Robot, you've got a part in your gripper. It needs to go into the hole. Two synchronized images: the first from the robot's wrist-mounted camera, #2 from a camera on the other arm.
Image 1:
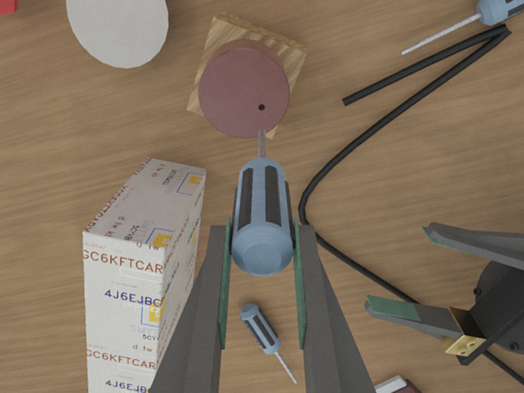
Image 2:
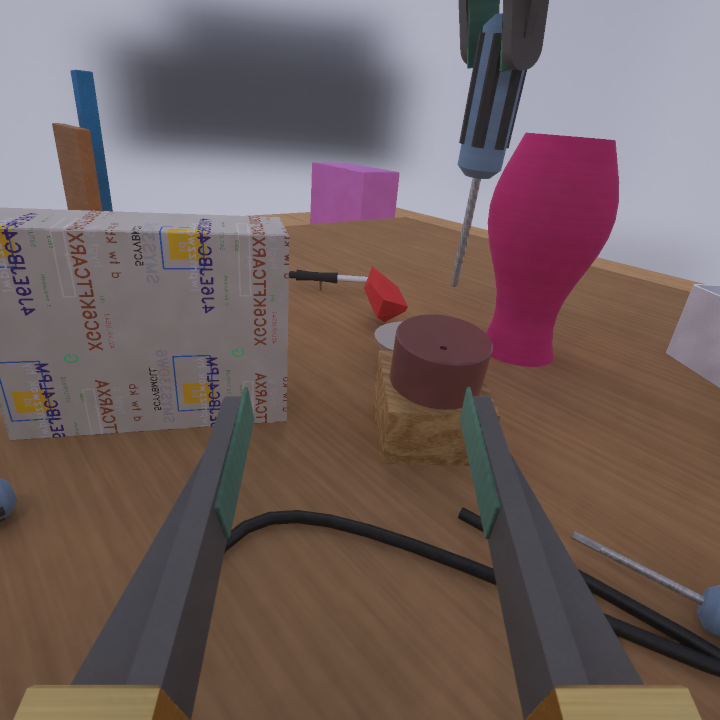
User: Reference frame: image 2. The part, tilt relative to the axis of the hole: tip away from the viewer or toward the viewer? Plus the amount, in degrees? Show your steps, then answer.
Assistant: If it were straight, the part would be seen about 67° from end-on
It's seen about 69° from end-on
Its rear end leans 69 - 67 = 2° away from the viewer, so its tip points toward the viewer
Final answer: 2° toward

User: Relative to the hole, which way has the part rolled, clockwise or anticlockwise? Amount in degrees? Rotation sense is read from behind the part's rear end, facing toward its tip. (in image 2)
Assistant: Unclear from this view: somewhere between 4° anticlockwise and 41° anticlockwise. A closer look or another angle would help.
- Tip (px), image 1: (262, 131)
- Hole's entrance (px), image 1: (261, 107)
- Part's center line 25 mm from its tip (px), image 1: (262, 155)
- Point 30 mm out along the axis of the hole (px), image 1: (263, 129)
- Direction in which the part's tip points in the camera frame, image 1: [0.00, -0.48, 0.88]
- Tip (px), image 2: (454, 285)
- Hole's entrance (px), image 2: (443, 348)
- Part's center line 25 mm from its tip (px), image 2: (467, 223)
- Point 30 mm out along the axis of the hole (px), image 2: (457, 284)
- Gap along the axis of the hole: 29.2 mm
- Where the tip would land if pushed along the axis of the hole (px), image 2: (441, 347)
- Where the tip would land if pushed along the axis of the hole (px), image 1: (260, 109)

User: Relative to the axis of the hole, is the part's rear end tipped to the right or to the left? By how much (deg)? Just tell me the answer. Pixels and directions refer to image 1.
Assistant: 1° left
